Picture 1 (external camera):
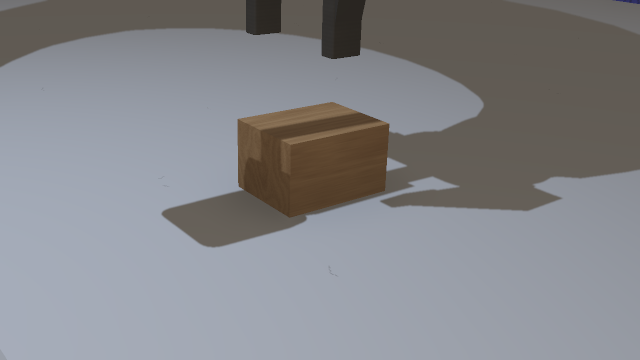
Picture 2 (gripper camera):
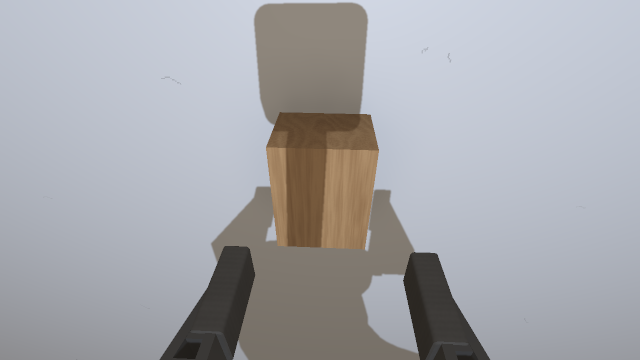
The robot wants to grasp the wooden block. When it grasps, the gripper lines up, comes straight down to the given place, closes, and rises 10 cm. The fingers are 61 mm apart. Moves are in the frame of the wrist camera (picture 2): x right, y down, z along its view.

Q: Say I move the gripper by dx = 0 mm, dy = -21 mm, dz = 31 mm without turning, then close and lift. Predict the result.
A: The fingers miss it, and close on air.

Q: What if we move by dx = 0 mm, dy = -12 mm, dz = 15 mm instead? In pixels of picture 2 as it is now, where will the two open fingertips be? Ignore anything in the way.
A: (260, 226) and (396, 230)

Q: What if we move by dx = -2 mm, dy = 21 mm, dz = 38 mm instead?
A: (265, 280) and (381, 285)

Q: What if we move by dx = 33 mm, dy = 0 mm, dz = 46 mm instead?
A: (331, 238) and (441, 242)

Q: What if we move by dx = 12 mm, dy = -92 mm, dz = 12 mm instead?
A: (286, 46) and (426, 47)
